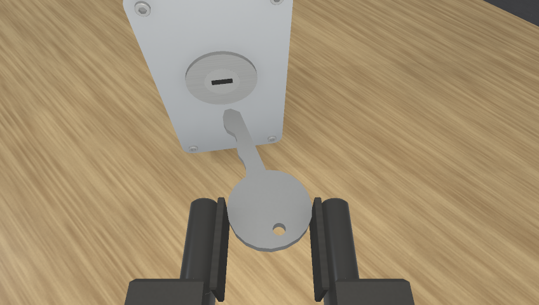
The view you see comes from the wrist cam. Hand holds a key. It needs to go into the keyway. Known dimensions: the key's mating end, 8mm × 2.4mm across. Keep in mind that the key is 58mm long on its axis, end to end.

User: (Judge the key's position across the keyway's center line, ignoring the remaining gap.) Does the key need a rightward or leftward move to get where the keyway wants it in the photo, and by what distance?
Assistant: Leftward, 1 mm
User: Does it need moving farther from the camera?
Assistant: No.
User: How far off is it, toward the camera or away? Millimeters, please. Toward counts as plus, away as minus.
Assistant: -6 mm
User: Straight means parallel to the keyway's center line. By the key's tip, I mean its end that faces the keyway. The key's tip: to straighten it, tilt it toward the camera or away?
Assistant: Toward, by 3.9°.
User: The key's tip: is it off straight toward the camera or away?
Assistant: Away, by 3.9°.
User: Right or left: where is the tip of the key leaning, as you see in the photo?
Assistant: left
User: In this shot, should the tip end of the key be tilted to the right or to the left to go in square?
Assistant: It should be tilted to the right.
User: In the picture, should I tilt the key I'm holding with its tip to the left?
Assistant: No
